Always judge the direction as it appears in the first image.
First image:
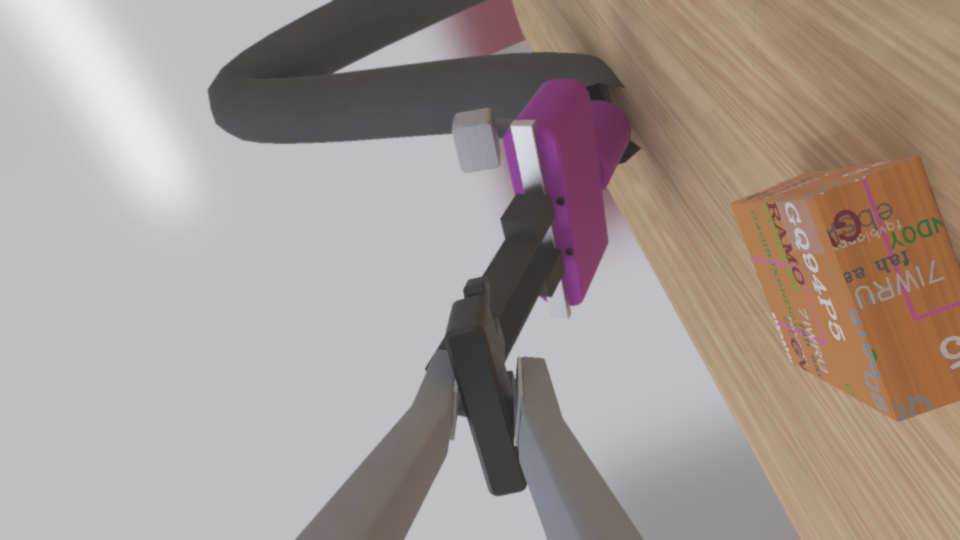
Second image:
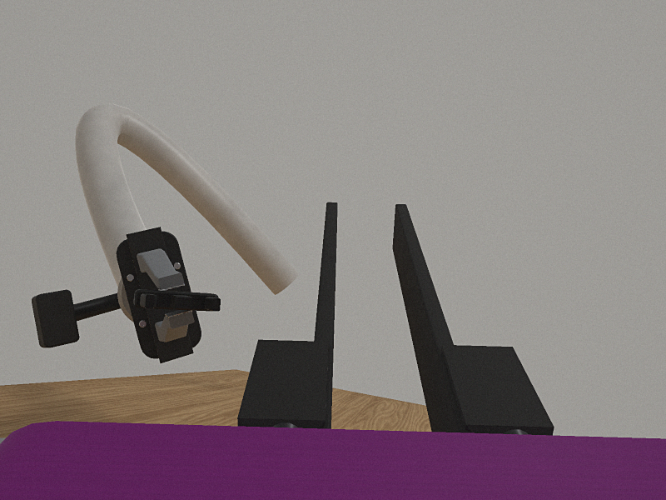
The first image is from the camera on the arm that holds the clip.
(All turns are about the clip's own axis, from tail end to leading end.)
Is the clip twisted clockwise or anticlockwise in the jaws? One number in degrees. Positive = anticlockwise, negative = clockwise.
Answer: 19
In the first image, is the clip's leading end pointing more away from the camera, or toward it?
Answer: Away
